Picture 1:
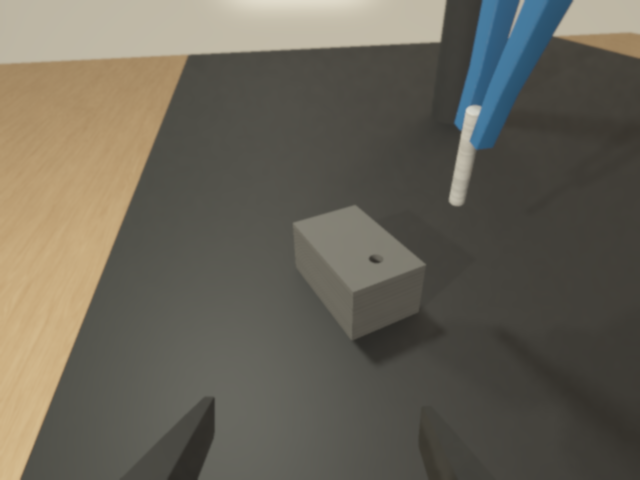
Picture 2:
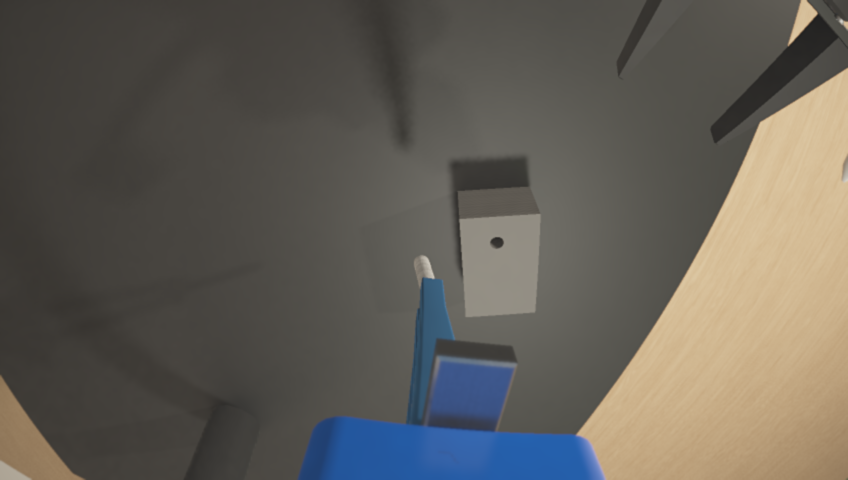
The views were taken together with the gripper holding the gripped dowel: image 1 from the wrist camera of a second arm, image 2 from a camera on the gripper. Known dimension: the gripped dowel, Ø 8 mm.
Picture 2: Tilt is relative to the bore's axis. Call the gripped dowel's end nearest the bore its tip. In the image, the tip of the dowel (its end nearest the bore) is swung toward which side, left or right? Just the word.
left
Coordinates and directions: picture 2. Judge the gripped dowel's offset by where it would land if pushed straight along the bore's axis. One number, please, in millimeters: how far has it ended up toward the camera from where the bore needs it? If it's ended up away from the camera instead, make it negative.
+11.3 mm
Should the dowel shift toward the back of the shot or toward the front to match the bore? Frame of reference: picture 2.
Toward the back
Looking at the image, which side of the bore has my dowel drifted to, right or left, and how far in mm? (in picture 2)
Left, 42.9 mm
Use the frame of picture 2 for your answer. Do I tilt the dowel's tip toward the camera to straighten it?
Yes.
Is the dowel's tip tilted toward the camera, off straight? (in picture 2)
No.
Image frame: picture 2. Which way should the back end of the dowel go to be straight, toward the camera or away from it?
Away from the camera, by 11°.
